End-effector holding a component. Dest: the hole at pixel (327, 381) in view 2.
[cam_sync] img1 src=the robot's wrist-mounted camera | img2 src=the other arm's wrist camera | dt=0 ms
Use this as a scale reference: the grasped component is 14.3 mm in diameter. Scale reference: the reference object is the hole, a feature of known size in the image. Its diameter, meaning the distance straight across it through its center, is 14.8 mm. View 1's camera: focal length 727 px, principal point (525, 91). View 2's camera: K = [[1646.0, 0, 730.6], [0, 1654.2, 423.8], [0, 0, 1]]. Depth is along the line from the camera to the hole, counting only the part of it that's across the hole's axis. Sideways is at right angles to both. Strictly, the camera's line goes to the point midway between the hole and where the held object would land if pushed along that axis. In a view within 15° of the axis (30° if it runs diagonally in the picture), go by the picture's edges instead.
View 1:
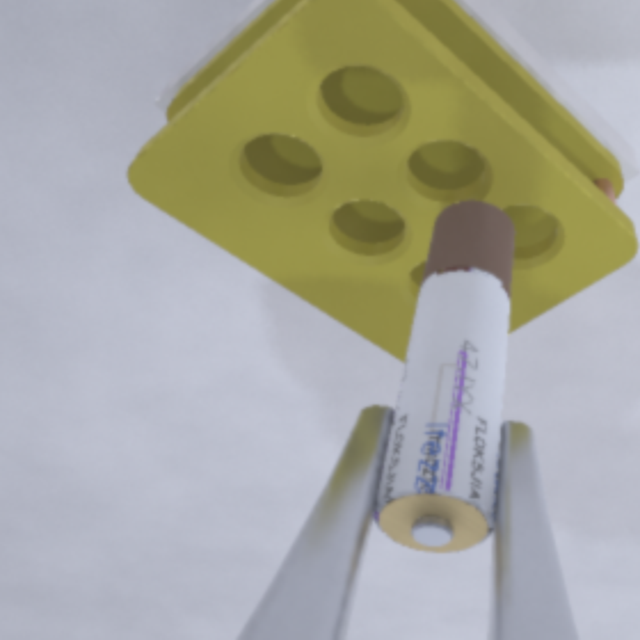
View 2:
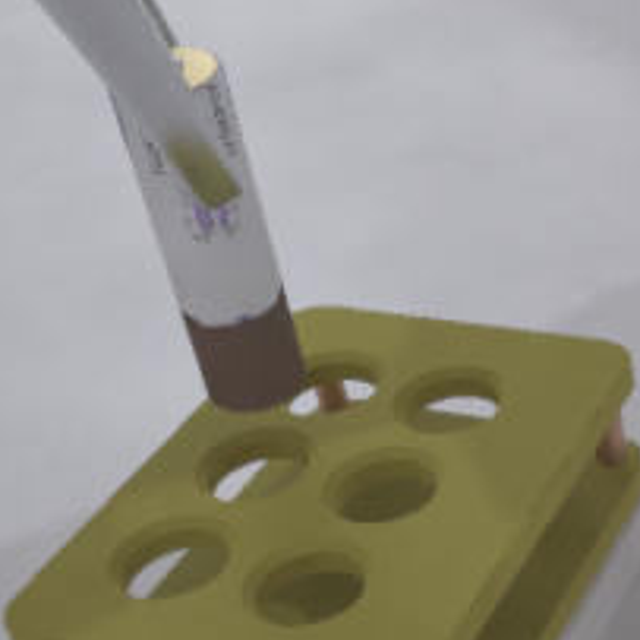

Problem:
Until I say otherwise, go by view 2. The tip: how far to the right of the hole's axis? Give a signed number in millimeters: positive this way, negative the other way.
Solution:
-10
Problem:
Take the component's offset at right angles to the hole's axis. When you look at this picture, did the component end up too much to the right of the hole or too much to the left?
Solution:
left
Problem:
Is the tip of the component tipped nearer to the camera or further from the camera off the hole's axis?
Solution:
Further
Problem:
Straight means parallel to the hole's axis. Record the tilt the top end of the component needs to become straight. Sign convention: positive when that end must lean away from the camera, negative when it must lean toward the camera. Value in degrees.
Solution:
4.5°
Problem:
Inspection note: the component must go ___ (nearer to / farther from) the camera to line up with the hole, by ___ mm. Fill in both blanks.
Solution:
Farther from, 10 mm
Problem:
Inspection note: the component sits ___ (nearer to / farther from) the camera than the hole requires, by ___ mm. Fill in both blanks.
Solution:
Nearer to, 10 mm
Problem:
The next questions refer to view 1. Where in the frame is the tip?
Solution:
(474, 229)
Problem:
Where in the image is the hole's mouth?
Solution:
(520, 238)
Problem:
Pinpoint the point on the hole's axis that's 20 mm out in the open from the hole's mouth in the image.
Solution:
(524, 321)
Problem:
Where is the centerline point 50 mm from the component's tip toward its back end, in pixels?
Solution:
(433, 525)
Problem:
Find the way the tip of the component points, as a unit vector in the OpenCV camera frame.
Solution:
[0.04, -0.54, 0.84]
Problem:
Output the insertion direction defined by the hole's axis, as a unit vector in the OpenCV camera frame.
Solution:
[-0.04, -0.55, 0.83]
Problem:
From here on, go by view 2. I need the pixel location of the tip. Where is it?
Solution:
(257, 382)
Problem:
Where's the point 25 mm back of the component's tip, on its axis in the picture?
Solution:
(214, 238)
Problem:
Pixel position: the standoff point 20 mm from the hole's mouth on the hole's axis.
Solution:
(298, 270)
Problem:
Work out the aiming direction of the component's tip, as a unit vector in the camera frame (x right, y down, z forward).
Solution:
[0.05, 0.76, 0.65]
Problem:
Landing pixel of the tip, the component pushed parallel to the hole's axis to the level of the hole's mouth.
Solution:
(272, 434)
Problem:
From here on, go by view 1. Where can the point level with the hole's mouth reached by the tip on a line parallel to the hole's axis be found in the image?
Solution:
(475, 194)
